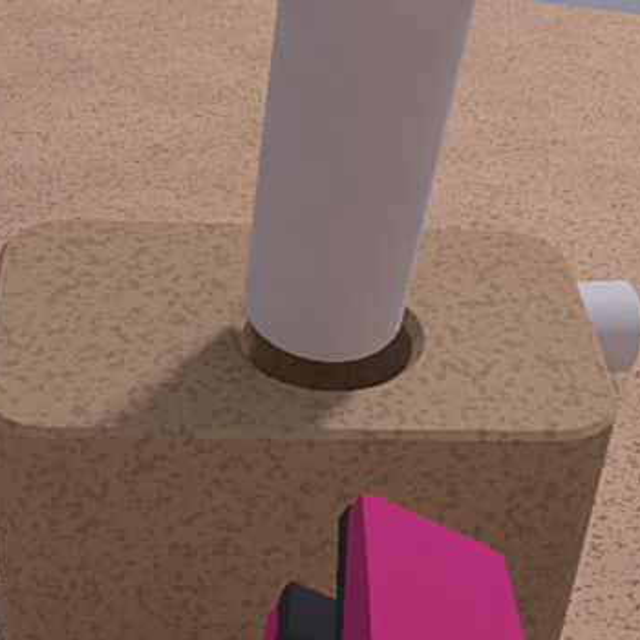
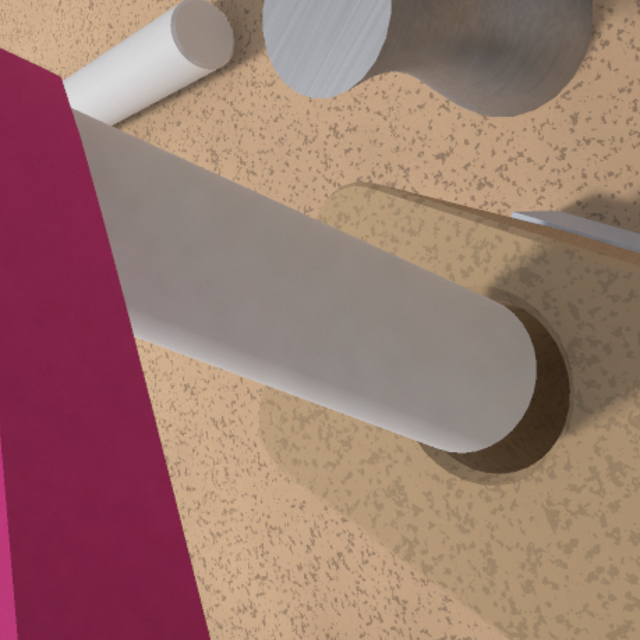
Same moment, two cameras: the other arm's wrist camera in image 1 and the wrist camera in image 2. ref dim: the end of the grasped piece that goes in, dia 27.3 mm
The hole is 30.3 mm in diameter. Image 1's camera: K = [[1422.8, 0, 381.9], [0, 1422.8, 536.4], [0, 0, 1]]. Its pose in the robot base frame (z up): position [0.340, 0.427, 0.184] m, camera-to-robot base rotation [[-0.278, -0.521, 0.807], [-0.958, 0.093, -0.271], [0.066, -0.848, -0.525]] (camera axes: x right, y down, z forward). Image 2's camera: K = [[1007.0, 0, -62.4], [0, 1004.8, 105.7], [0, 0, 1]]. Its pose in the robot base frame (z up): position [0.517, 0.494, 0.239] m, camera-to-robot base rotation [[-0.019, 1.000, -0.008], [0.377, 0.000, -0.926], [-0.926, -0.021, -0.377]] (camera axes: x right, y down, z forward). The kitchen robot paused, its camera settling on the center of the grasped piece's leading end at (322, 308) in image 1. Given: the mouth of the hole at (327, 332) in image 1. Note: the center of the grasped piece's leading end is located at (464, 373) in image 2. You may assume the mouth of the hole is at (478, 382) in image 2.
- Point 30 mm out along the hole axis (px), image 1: (339, 177)
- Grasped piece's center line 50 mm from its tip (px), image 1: (367, 53)
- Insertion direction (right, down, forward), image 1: [-0.09, 0.73, 0.68]
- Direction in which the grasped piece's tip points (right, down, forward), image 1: [-0.16, 0.61, 0.78]
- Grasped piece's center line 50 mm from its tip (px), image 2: (247, 284)
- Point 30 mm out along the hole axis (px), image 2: (354, 364)
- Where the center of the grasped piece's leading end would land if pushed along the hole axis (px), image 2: (487, 377)
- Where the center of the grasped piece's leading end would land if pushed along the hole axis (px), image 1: (320, 337)
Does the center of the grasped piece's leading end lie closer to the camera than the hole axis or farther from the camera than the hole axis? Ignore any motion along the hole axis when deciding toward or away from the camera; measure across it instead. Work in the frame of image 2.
Closer
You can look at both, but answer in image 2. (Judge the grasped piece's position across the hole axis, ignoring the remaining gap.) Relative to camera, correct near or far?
Far
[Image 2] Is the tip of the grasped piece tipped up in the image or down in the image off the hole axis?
Down
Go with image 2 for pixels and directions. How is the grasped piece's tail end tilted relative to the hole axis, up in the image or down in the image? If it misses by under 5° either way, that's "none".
Up
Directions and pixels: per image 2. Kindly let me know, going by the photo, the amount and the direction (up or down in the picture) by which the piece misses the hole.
Up, 1.2 mm
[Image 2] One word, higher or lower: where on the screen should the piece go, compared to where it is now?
lower
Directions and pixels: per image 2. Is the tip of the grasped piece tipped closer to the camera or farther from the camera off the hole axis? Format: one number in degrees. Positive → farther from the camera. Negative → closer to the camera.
-1
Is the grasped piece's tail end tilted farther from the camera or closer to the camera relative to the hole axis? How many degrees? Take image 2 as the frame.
Farther, 1°
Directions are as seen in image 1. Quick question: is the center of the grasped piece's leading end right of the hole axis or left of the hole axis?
Left
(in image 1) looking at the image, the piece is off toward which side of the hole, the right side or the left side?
the left side
